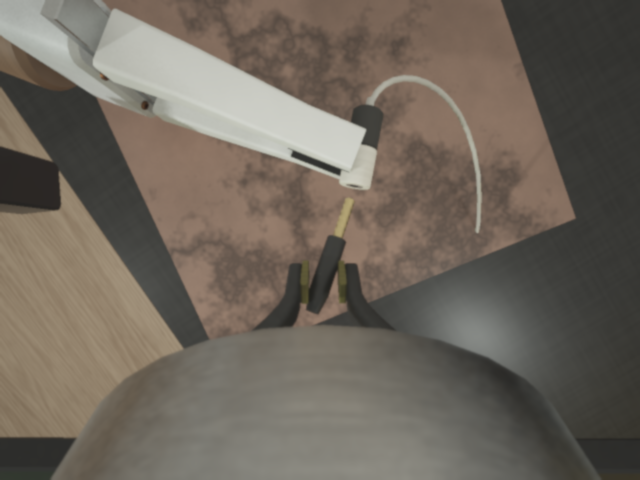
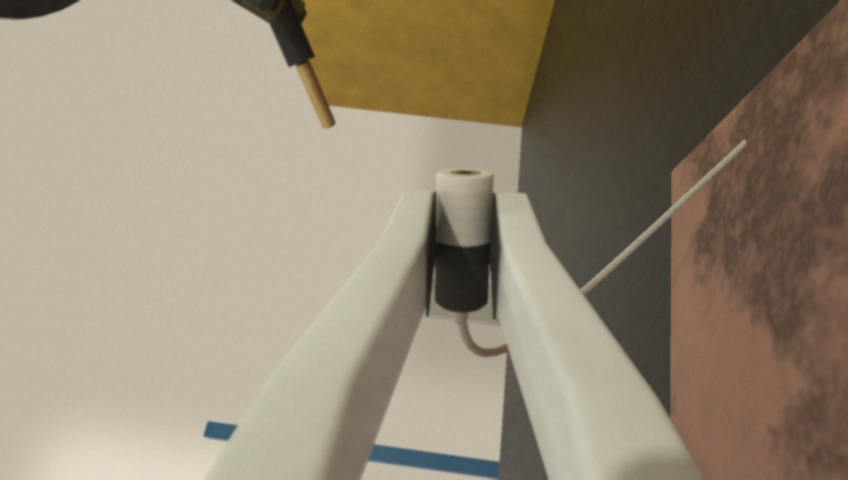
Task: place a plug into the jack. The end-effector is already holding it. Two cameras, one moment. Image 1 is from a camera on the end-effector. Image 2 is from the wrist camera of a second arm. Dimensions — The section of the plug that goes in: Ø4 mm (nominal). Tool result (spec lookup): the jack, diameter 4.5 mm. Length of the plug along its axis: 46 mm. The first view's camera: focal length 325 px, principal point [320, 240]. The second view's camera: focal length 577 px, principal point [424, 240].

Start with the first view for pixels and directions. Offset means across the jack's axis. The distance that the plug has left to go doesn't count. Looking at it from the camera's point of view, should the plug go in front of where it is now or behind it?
behind
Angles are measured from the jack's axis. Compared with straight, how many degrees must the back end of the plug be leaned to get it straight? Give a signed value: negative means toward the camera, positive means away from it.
+21°
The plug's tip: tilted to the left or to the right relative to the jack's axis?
Right
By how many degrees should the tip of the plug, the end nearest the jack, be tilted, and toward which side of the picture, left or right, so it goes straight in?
7° to the left
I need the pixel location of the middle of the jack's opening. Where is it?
[354, 186]
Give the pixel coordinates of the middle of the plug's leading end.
[350, 199]
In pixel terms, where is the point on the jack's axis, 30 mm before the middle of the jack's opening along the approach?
[343, 243]
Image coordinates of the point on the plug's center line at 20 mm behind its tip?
[335, 244]
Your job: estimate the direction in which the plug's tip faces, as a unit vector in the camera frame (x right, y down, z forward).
[0.32, -0.88, 0.34]
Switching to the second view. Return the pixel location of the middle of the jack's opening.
[465, 172]
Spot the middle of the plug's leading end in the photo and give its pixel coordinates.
[329, 126]
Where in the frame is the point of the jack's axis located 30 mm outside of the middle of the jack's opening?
[468, 59]
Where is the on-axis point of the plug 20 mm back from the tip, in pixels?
[298, 54]
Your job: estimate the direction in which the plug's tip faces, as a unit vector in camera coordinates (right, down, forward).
[0.34, 0.86, 0.38]
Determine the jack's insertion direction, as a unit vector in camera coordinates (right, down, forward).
[-0.01, 0.96, 0.28]
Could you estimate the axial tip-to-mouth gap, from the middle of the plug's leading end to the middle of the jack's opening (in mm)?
12
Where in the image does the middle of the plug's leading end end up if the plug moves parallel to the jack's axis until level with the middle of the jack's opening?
[331, 171]
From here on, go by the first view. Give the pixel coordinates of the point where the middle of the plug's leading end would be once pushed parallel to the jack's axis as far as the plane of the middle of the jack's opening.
[356, 169]
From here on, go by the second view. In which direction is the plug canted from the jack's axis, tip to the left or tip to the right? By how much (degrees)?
21° right
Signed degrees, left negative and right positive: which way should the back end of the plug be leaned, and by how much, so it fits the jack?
+21°
